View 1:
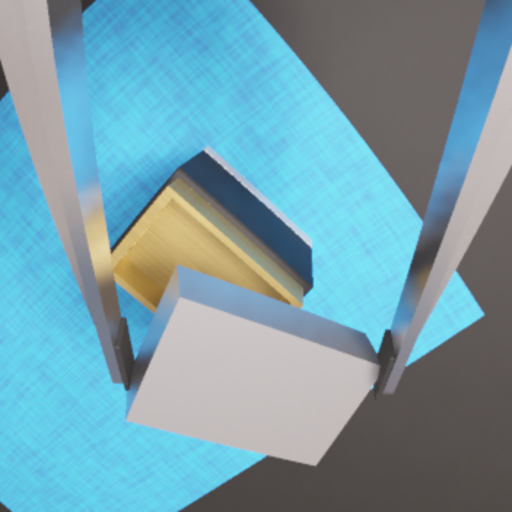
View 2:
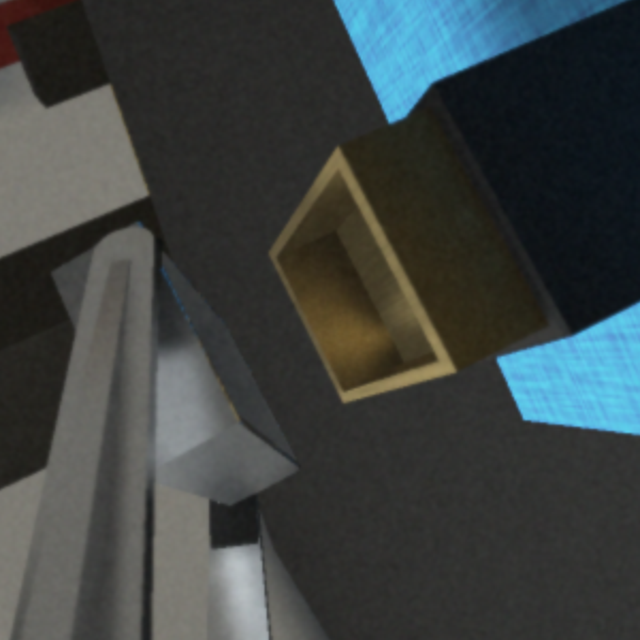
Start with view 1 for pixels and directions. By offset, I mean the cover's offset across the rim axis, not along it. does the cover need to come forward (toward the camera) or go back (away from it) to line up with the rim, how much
forward, 8.1 mm
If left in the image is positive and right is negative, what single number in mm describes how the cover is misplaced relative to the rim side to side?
-18.3 mm
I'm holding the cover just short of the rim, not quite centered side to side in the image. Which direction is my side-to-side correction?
Leftward.
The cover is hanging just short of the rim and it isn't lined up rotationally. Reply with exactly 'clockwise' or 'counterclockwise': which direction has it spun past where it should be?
counterclockwise
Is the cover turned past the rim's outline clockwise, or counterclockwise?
counterclockwise
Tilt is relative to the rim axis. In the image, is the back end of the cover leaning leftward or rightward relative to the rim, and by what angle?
Rightward, 15°
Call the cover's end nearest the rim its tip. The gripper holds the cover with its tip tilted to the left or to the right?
The tip is tilted to the left.
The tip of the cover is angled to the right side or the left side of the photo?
It is angled to the left side.
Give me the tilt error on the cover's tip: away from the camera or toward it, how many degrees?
Toward the camera, 4°
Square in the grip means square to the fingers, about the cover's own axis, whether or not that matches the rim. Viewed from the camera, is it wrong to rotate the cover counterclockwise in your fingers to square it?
No
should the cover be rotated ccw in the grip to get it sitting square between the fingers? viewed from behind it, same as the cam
yes
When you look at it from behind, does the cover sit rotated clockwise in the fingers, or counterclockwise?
clockwise
